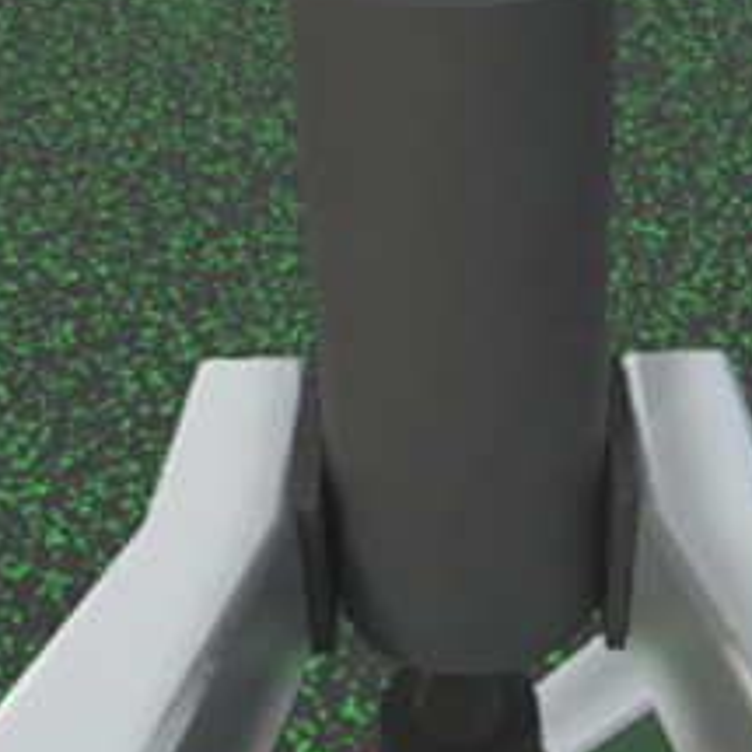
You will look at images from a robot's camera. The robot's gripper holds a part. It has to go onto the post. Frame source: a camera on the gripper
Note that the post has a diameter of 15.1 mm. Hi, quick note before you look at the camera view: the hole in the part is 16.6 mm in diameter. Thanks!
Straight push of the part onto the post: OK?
Not yet. Tilt the part's back end 5° to the near side, pivoting on its leading end. Shift the part 1.1 mm left and 1.3 mm to the far side. Then slide it straight on.
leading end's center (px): (470, 587)
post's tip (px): (457, 658)
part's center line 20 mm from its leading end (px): (463, 369)
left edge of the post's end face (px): (430, 659)
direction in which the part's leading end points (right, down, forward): [0.02, 0.82, 0.57]
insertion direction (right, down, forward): [0.01, 0.77, 0.64]
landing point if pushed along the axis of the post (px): (472, 670)
